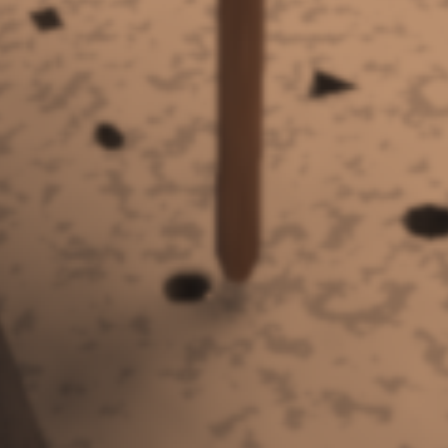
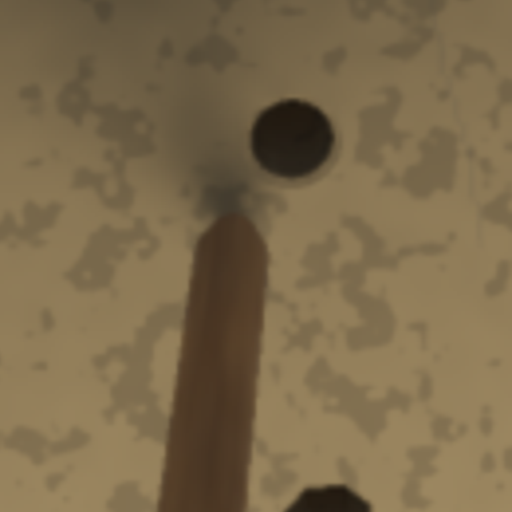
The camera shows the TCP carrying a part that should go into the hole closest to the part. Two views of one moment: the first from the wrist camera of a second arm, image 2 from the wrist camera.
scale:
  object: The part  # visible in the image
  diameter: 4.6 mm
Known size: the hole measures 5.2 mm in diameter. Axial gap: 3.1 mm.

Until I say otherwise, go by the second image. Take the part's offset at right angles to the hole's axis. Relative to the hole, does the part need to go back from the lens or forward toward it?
Forward toward the lens, 4.4 mm.

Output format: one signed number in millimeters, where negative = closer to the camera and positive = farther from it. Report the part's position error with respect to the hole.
4.4

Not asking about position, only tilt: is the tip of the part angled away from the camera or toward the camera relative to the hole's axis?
toward

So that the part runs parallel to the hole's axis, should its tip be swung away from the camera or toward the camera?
away

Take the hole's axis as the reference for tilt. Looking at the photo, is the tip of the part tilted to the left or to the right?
To the right.

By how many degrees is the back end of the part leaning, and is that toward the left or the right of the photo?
5°, toward the left.
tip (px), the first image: [237, 273]
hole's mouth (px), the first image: [186, 284]
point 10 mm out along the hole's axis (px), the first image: [180, 204]
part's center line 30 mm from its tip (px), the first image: [241, 28]
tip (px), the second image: [233, 235]
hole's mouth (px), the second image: [292, 142]
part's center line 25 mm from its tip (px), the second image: [208, 452]
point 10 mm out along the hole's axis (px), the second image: [299, 209]
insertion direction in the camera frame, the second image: [0.00, -0.56, 0.83]
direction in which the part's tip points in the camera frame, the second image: [0.07, -0.59, 0.80]
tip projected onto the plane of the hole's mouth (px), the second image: [232, 214]
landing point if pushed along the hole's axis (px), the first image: [238, 298]
